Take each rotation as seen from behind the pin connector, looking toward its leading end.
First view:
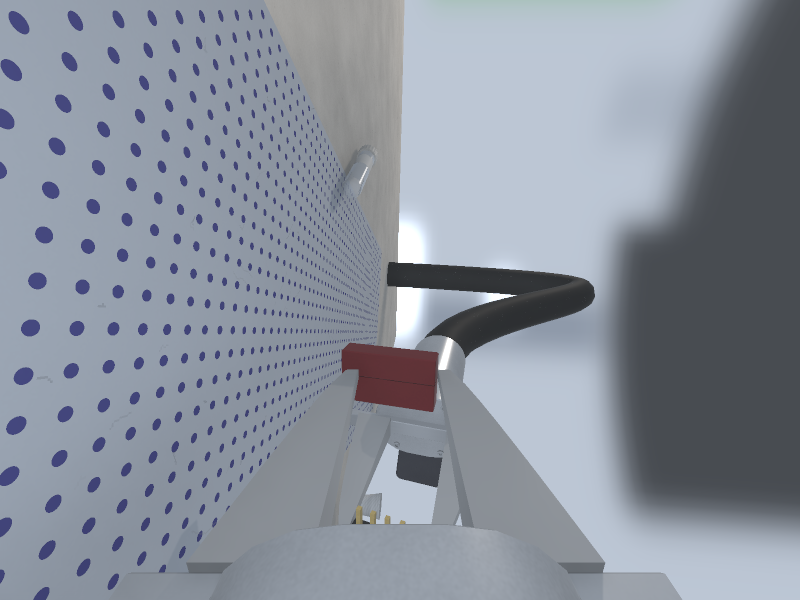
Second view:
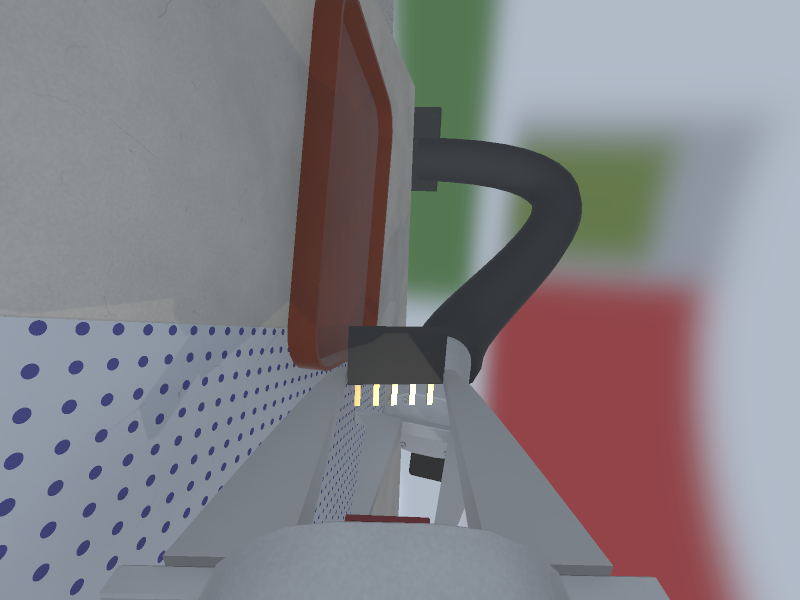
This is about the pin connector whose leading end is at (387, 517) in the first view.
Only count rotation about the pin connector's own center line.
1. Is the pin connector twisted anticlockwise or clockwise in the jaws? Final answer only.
anticlockwise

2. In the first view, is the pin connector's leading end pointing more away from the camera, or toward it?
toward
